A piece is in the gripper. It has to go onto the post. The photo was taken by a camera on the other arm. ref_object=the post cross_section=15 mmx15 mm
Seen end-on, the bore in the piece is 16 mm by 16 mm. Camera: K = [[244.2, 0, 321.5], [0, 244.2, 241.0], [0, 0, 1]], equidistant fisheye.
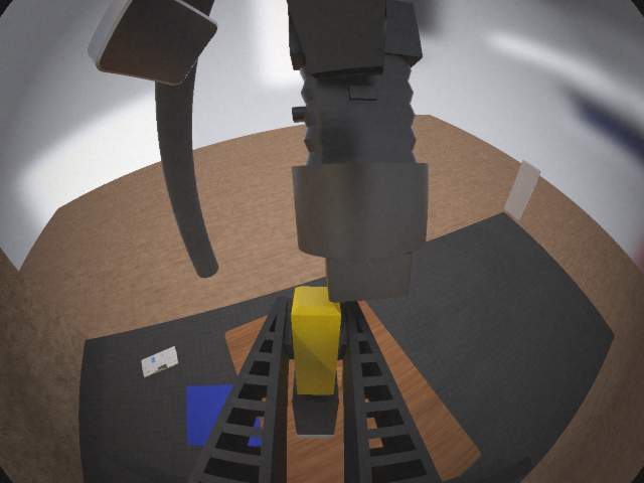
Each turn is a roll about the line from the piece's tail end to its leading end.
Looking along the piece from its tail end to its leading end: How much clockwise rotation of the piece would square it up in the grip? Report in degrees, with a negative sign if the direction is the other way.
18
